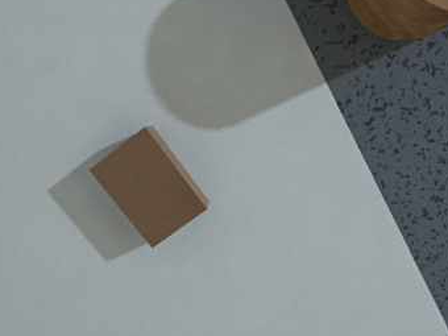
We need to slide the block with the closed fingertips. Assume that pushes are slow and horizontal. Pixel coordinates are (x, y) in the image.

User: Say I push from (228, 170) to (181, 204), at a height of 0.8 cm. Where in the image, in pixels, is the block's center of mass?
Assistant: (152, 186)

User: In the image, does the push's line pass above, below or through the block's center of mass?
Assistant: Below it

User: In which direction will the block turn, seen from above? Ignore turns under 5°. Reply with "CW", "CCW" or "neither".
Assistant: CW
